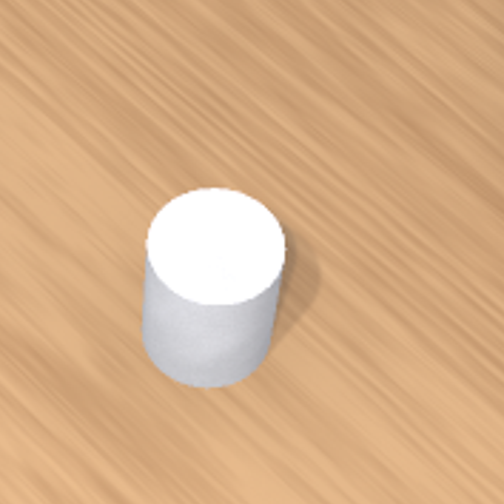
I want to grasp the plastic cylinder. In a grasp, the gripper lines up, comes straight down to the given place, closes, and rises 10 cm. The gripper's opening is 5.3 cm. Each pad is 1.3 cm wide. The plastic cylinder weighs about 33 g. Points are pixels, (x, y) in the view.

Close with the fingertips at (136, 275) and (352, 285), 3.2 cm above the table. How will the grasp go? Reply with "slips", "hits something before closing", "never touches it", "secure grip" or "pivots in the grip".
secure grip
